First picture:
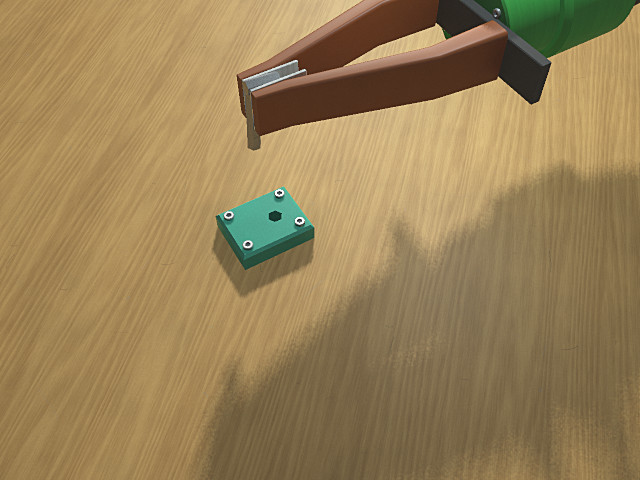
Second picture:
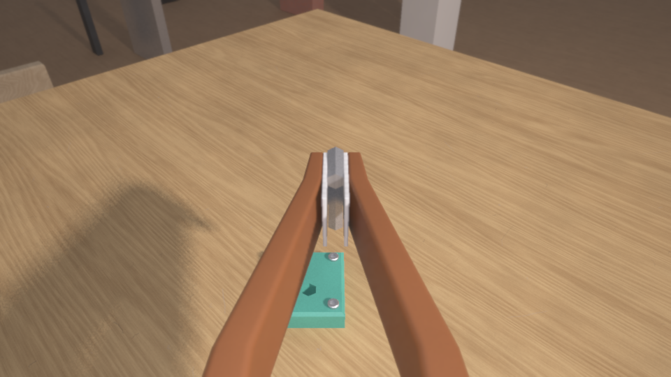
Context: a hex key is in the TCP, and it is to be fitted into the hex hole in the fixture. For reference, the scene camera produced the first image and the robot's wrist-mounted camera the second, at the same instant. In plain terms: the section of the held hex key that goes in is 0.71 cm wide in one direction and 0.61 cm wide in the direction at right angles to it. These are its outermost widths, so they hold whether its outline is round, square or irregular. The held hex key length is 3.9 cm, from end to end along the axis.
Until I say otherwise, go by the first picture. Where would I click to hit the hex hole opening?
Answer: [275, 216]
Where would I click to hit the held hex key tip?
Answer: [254, 146]
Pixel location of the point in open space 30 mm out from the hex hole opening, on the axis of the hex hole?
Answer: [271, 176]
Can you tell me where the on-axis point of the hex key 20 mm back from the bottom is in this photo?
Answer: [253, 113]
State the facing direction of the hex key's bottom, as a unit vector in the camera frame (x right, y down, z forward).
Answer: [-0.05, 0.63, 0.77]
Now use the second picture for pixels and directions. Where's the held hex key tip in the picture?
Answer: [335, 225]
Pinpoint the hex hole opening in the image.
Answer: [308, 289]
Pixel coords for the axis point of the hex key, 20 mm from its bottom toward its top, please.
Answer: [335, 190]
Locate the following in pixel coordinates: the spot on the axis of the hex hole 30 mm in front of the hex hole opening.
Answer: [306, 245]
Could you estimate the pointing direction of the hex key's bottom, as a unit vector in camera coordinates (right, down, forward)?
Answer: [0.00, 0.74, 0.67]
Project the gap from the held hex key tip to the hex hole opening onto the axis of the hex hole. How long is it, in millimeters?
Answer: 40.6 mm
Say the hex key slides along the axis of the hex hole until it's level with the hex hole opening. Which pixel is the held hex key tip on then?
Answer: [335, 286]
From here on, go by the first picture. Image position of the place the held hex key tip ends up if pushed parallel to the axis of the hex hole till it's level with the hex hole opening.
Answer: [260, 201]
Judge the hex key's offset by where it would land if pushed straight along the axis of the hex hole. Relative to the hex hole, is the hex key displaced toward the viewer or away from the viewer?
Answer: Away from the viewer
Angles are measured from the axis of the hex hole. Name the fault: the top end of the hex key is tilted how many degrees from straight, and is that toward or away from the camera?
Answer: 2 degrees away from the camera
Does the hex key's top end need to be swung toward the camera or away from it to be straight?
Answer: The top end needs to be swung toward the camera.
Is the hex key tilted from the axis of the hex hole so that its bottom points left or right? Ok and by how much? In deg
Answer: 4° left
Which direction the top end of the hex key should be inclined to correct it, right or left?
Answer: It should be inclined to the left.
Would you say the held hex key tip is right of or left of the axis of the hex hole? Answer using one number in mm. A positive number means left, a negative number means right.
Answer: +6.6
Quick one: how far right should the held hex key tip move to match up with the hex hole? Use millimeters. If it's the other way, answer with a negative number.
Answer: +6.6
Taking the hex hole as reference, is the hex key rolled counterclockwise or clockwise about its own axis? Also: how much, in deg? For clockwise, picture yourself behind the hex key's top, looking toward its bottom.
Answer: 0°
